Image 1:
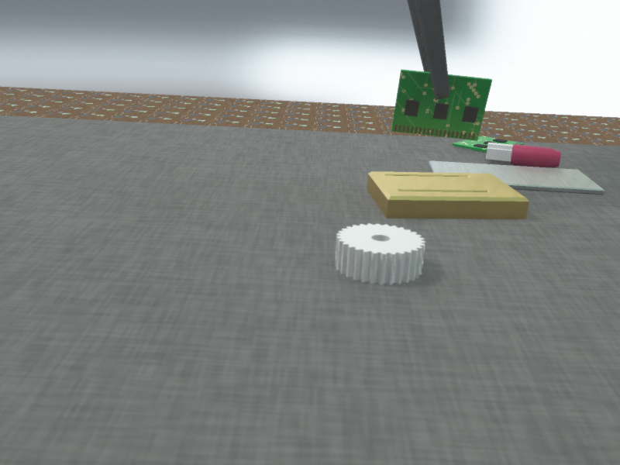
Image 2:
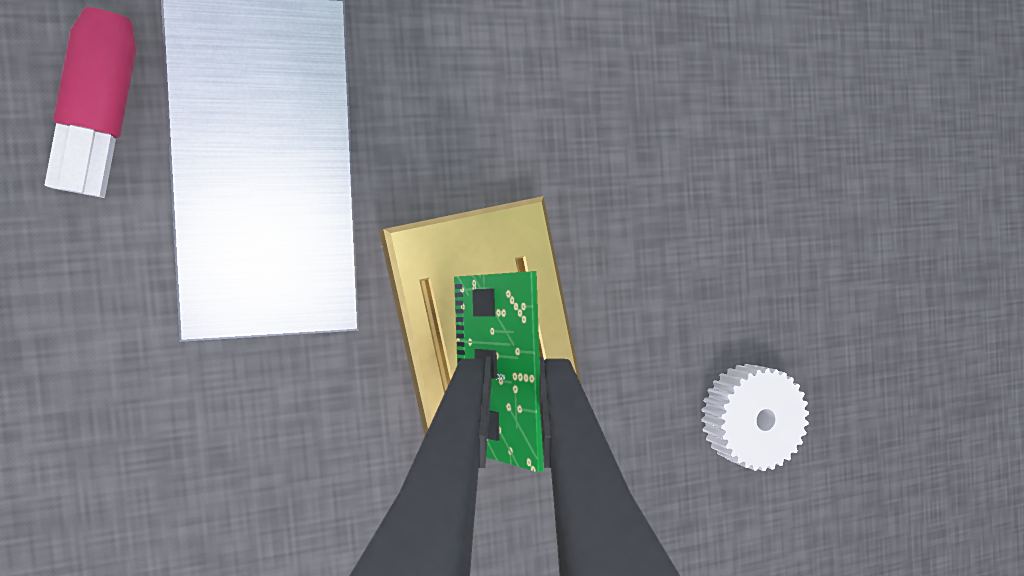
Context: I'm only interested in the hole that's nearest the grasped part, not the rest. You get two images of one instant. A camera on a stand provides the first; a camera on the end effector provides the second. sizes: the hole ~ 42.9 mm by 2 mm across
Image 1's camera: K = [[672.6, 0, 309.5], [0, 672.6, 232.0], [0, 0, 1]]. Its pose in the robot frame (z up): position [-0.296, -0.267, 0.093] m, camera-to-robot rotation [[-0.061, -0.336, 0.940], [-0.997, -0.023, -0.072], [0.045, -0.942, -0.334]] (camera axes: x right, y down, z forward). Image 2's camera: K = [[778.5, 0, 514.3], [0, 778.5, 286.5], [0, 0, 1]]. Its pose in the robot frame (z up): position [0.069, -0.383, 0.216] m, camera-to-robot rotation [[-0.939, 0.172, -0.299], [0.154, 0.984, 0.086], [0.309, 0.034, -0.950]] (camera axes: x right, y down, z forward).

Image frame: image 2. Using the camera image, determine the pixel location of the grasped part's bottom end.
(459, 363)
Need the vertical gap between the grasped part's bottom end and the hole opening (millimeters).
20.3
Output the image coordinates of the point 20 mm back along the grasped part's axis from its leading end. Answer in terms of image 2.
(505, 367)
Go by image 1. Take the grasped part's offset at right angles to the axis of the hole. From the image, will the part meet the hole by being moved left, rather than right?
Yes
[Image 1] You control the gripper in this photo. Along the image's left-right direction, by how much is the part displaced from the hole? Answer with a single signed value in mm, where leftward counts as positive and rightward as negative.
-1.1 mm
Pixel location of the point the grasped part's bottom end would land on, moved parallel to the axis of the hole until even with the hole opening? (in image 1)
(429, 175)
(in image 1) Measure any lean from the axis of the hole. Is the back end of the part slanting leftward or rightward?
It slants rightward.
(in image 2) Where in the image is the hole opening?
(442, 357)
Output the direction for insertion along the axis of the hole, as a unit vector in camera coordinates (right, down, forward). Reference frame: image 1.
[-0.05, 0.94, 0.33]
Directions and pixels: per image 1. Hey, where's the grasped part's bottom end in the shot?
(434, 135)
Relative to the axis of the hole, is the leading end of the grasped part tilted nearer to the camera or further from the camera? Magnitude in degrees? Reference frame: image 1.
17° further
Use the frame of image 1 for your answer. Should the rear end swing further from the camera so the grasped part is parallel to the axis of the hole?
yes
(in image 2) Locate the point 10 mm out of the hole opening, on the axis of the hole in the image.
(450, 362)
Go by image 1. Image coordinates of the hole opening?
(427, 175)
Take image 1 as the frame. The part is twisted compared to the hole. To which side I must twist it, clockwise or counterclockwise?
Counterclockwise
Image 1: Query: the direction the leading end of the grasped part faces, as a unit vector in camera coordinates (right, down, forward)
[-0.07, 0.80, 0.60]
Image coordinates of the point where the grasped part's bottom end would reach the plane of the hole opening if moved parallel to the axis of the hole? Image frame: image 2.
(441, 353)
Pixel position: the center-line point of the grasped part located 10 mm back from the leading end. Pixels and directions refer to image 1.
(437, 117)
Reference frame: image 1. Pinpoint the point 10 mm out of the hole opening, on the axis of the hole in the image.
(429, 156)
